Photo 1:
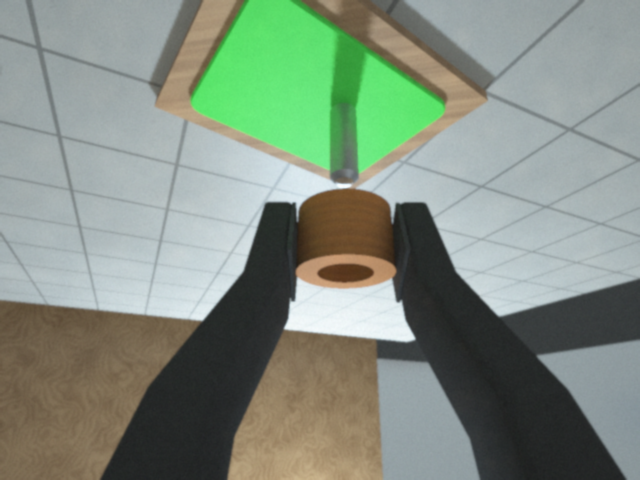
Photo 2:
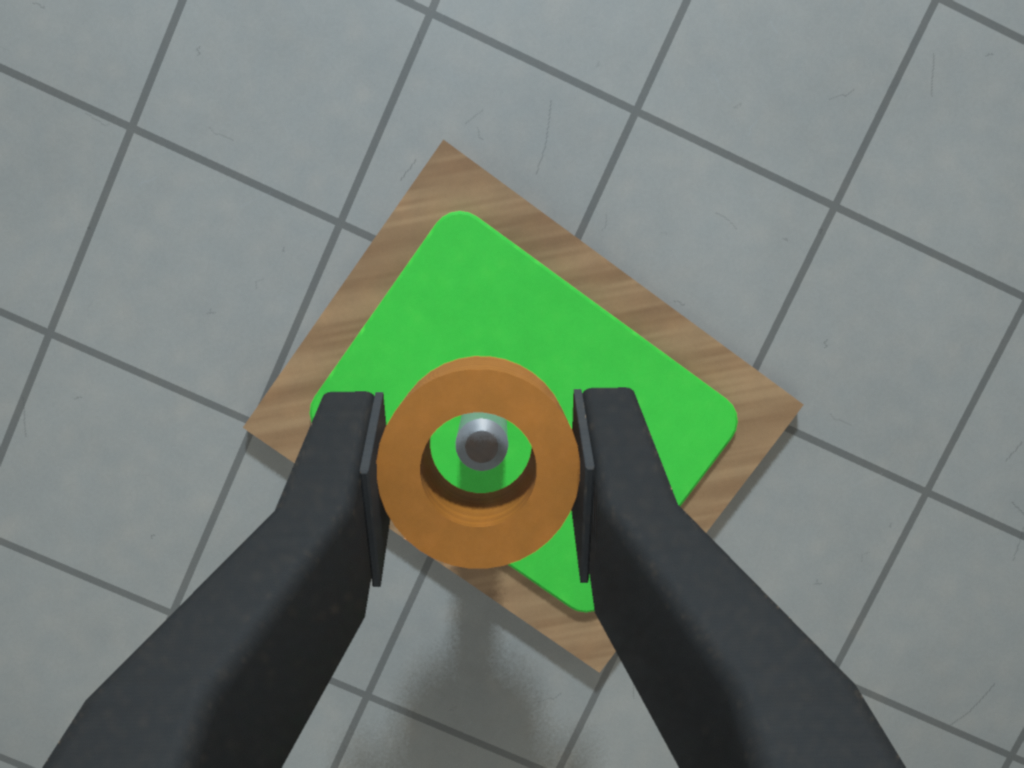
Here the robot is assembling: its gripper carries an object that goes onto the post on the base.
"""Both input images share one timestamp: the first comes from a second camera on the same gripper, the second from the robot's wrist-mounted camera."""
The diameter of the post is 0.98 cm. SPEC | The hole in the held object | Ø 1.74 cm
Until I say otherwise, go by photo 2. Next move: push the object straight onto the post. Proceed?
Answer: Yes. It's lined up and straight, so slide it straight on.
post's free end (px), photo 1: (344, 182)
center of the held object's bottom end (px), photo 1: (344, 212)
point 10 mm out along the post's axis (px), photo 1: (344, 208)
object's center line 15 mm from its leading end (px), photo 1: (345, 254)
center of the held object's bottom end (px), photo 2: (481, 443)
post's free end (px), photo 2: (481, 446)
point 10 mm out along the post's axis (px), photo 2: (480, 457)
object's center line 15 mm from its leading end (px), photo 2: (479, 461)
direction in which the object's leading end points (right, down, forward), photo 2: [-0.02, -0.12, 0.99]
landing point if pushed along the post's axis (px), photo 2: (481, 433)
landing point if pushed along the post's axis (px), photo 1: (343, 186)

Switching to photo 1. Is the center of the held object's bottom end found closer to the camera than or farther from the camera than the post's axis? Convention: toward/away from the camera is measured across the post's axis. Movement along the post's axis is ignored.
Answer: farther

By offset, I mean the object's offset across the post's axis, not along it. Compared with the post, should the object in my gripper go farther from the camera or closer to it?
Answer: It should go closer to the camera.
